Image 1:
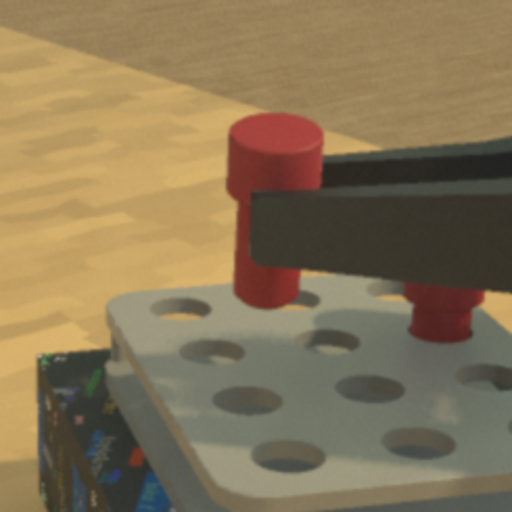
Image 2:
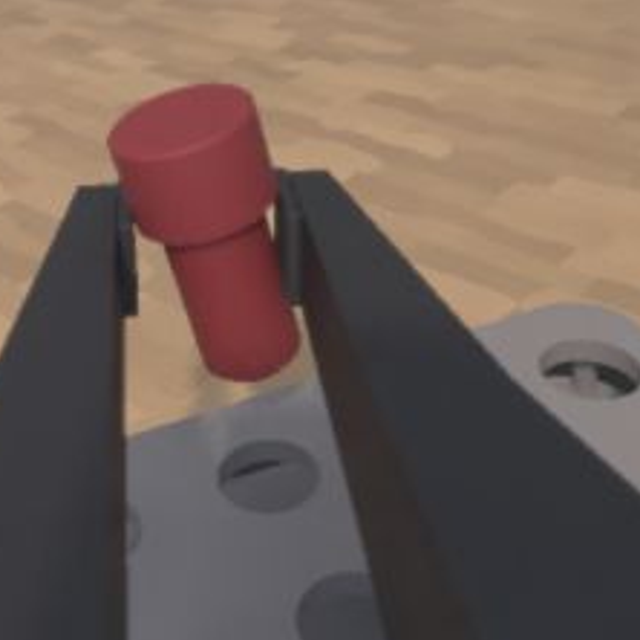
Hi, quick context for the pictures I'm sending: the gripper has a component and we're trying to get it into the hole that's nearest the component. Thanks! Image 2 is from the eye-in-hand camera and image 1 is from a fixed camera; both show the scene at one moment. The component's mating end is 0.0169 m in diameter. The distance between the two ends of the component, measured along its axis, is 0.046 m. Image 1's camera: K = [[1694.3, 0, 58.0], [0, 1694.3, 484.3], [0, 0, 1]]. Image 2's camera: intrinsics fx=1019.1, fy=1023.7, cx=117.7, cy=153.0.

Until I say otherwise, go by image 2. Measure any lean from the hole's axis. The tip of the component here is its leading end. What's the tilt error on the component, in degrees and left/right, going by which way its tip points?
9° right

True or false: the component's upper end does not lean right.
true

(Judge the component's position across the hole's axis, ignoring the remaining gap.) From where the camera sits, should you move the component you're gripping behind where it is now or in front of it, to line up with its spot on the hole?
Behind

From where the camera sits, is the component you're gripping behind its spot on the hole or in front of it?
In front
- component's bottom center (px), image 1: (265,297)
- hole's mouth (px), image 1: (247,400)
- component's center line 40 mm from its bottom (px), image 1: (274,153)
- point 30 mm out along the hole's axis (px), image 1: (252,293)
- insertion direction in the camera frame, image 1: [0.01, 0.89, 0.46]
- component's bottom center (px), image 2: (254,356)
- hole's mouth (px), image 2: (268,474)
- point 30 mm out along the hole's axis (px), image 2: (253,339)
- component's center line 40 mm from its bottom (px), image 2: (189,150)
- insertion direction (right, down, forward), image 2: [0.15, 0.89, 0.42]
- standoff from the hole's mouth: 29.2 mm
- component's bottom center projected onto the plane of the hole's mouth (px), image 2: (268,488)
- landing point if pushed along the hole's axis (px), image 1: (260,401)
